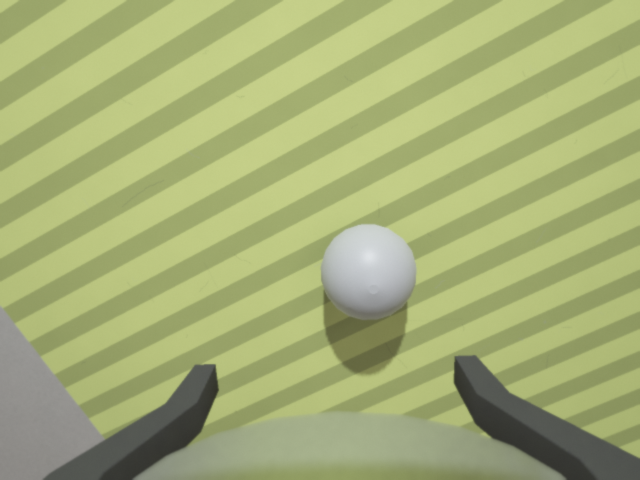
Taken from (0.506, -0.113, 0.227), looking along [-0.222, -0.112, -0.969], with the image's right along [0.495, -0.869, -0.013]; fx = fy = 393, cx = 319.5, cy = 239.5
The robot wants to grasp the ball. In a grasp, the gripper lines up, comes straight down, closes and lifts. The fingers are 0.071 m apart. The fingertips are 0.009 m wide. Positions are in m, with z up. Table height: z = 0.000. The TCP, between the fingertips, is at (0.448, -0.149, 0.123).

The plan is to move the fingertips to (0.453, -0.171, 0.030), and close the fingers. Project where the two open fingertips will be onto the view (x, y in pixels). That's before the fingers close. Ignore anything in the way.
(303, 286) and (437, 281)

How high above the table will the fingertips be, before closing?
0.030 m

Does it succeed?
Yes

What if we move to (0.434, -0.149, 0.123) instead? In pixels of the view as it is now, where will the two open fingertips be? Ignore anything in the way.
(197, 413) and (426, 406)

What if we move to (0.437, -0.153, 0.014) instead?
(264, 284) and (388, 280)

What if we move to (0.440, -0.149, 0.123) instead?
(205, 399) and (437, 391)
